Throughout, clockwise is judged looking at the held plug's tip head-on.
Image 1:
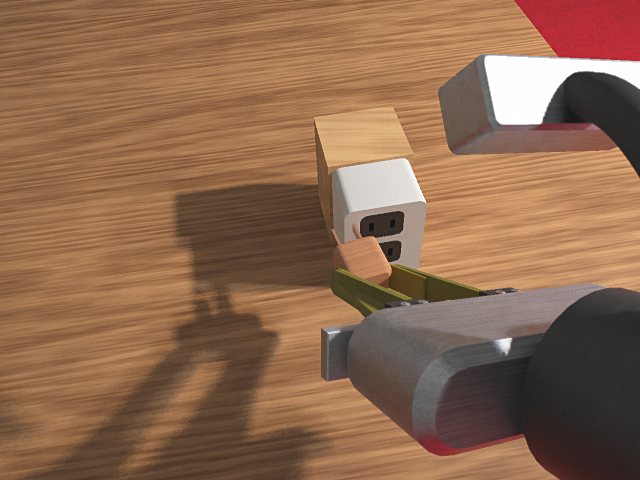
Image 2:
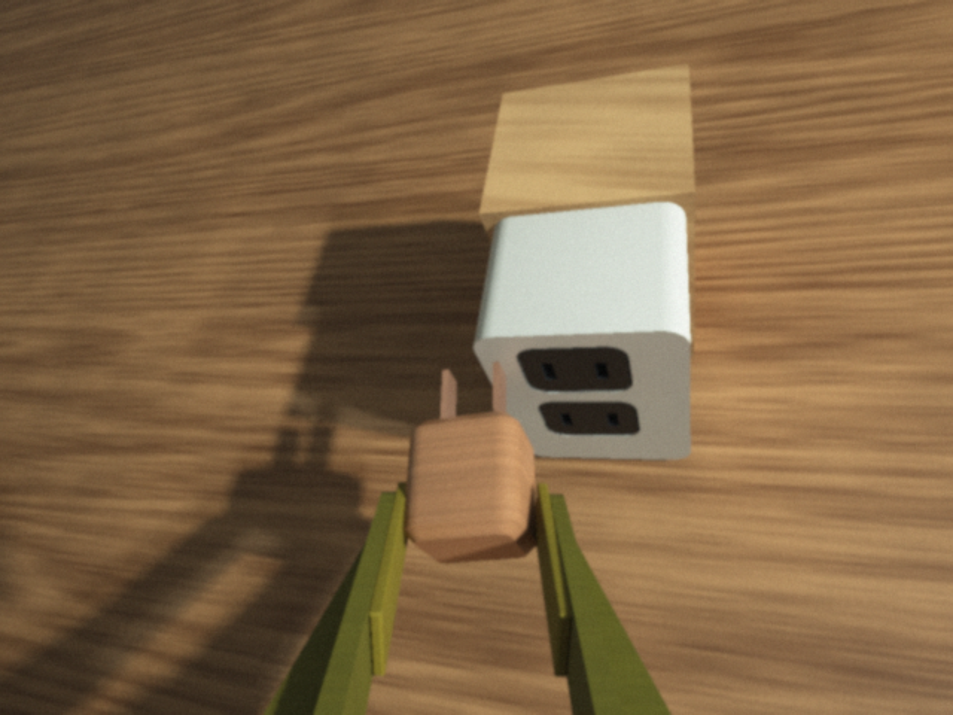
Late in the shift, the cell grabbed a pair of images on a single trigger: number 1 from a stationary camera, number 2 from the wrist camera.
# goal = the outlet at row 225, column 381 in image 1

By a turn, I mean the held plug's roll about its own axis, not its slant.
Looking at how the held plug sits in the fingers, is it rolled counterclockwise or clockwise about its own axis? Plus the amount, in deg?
Clockwise, 18 degrees
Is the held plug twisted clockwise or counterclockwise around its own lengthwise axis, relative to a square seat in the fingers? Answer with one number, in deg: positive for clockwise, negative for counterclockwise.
+18
